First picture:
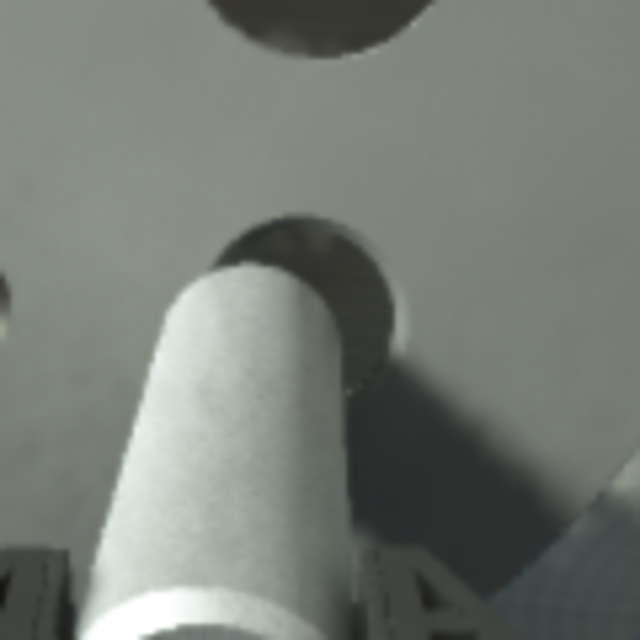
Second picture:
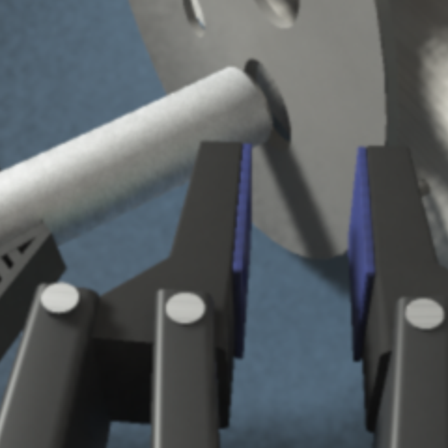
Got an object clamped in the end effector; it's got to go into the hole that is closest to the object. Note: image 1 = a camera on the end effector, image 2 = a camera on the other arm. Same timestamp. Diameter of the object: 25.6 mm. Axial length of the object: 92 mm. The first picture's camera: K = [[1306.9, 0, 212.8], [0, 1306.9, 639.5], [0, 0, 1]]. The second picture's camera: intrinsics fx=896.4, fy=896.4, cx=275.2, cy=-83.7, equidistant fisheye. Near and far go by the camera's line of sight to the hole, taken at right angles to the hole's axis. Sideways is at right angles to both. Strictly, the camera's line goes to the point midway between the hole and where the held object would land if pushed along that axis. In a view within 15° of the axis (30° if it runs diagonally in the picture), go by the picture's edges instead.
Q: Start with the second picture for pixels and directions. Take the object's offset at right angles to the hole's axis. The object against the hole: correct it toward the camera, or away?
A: toward the camera
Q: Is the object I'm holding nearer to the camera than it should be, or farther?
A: It's farther than it should be.
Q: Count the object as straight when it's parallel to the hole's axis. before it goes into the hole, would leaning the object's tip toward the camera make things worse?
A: no
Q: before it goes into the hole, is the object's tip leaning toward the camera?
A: no
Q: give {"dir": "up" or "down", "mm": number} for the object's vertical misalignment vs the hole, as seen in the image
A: {"dir": "up", "mm": 3}
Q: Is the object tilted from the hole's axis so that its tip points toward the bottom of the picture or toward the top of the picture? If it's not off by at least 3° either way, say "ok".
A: Up
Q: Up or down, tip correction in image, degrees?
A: Down 6°
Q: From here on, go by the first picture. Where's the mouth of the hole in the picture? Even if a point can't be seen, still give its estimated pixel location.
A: [302, 323]
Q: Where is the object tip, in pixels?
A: [250, 349]
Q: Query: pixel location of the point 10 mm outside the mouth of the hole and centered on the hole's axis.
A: [292, 346]
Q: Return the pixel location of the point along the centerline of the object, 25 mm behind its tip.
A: [242, 418]
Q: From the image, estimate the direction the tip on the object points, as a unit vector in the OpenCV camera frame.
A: [0.06, -0.53, 0.84]
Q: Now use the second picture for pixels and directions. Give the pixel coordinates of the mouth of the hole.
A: [266, 105]
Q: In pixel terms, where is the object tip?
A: [251, 102]
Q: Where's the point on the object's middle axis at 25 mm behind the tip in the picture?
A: [182, 136]
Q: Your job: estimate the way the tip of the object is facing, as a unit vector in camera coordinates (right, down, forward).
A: [0.80, -0.32, 0.50]
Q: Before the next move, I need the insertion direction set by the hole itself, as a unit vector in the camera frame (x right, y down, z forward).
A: [0.87, -0.26, 0.41]
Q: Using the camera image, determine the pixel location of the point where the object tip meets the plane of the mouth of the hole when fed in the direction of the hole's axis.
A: [255, 100]
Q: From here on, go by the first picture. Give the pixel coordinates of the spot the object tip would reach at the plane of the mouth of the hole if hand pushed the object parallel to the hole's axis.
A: [252, 346]
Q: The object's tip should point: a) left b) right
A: b
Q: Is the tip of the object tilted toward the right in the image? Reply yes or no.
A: no
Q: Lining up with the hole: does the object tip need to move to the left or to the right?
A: Right
